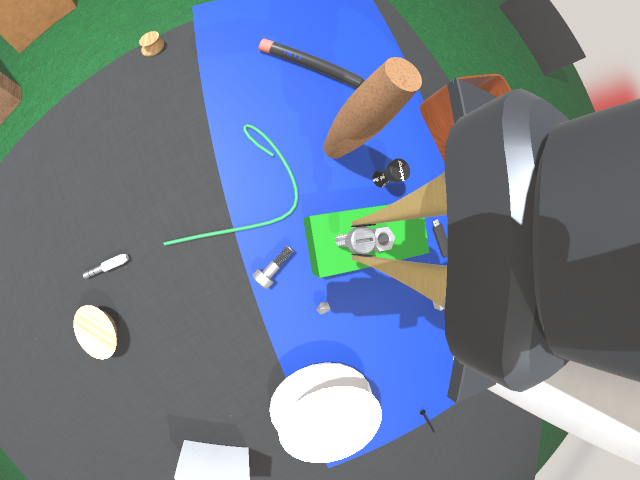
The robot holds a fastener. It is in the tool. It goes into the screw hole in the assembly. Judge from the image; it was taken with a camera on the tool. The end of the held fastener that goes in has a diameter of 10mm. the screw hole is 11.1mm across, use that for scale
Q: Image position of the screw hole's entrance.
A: (384, 238)
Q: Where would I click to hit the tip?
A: (340, 240)
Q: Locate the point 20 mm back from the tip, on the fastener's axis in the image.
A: (350, 240)
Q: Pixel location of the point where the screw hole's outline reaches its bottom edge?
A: (384, 245)
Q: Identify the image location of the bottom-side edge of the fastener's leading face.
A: (340, 246)
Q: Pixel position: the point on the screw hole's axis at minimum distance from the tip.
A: (385, 238)
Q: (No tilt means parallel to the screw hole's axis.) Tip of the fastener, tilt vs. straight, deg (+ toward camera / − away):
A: 4°
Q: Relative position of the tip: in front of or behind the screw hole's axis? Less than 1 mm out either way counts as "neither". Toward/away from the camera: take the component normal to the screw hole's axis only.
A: In front
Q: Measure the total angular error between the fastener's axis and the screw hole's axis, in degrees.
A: 4
